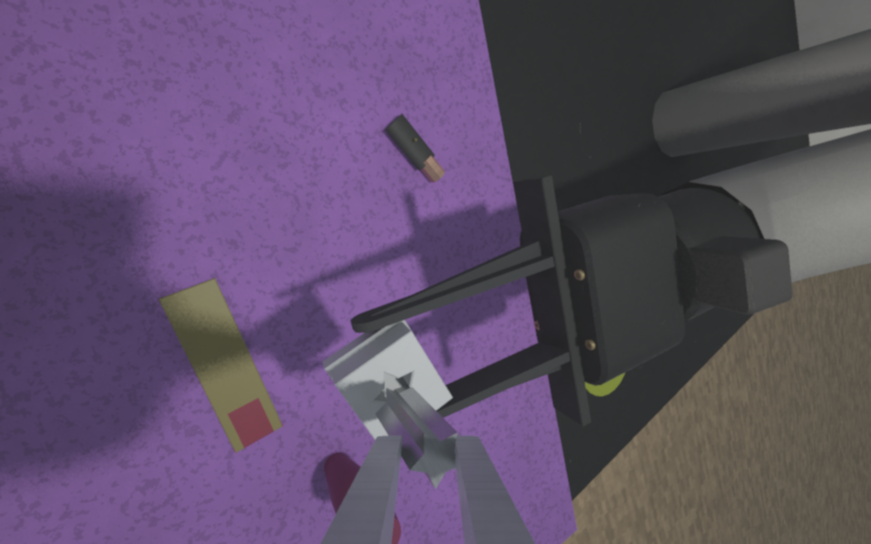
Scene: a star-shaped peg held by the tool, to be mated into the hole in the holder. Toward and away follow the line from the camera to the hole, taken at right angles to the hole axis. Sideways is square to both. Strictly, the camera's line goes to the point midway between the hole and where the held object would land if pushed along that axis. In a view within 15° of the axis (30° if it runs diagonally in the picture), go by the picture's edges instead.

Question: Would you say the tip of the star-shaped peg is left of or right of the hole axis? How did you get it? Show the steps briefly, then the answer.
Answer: Tip at [397, 406], hole at [397, 391]
Gap along the axis ≈ 10.9 mm
Pushed straight in, it lands at [389, 392]
Its miss has a component of 7.0 px left
Scale that way ≈ 2.76 px/mm
Offset = 7.0 / 2.76 = 2.5 mm
So: left

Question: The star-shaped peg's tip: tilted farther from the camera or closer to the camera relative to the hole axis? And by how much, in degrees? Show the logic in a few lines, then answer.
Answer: If it were straight, the star-shaped peg would be seen about 32° from end-on
It's seen about 27° from end-on
Its tail end leans 32 - 27 = 5° closer to the camera, so its tip points farther from the camera
So: farther, 5°

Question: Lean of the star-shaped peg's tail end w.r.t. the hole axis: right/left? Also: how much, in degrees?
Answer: right, 4°

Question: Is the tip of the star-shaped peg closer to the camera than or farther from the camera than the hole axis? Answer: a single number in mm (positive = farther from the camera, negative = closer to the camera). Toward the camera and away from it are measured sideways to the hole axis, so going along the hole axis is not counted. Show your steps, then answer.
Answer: Tip at [397, 406], hole at [397, 391]
Gap along the axis ≈ 10.9 mm
Pushed straight in, it lands at [389, 392]
Its miss has a component of 4.1 px closer to the camera
Scale that way ≈ 2.39 px/mm
Offset = 4.1 / 2.39 = 1.7 mm
So: -1.7

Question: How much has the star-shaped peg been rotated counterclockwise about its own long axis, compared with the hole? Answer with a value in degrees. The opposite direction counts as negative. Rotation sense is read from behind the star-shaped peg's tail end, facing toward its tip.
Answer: -3

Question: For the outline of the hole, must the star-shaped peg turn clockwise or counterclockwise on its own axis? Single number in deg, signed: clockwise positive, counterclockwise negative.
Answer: -3

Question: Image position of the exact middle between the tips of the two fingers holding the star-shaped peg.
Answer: [427, 442]

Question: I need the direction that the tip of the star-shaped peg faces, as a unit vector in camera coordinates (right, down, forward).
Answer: [-0.36, -0.03, 0.93]

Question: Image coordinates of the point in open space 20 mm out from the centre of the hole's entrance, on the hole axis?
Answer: [414, 418]
